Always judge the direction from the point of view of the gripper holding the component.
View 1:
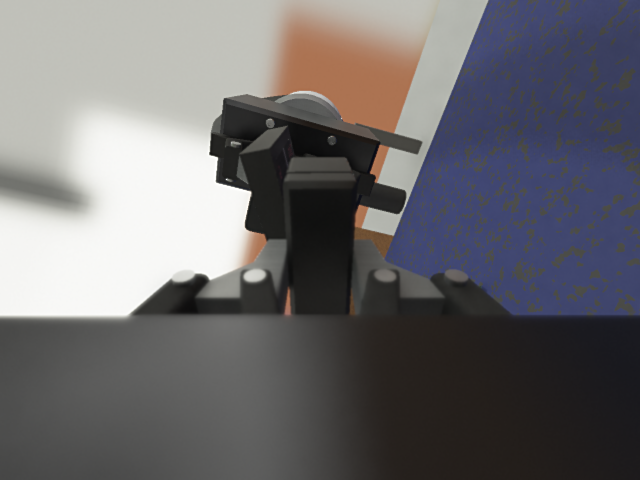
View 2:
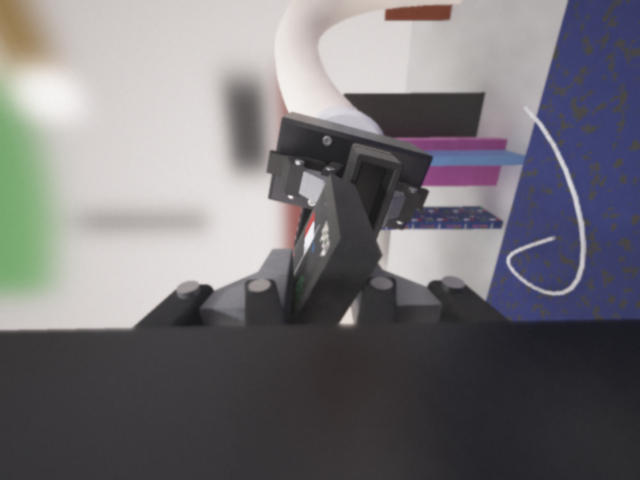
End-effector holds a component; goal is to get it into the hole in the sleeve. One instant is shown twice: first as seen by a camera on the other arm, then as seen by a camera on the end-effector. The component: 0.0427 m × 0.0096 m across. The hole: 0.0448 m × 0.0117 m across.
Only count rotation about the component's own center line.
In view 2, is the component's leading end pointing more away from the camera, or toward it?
Away

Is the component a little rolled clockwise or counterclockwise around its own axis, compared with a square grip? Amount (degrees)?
Clockwise, 26°
